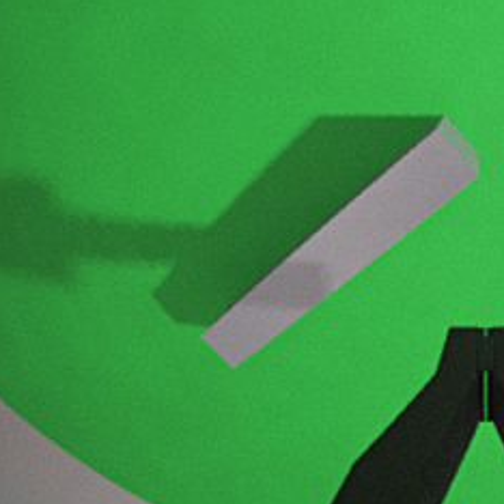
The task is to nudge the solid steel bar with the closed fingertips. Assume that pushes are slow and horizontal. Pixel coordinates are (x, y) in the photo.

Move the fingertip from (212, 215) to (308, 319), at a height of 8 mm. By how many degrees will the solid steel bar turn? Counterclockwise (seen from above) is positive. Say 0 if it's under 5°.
32
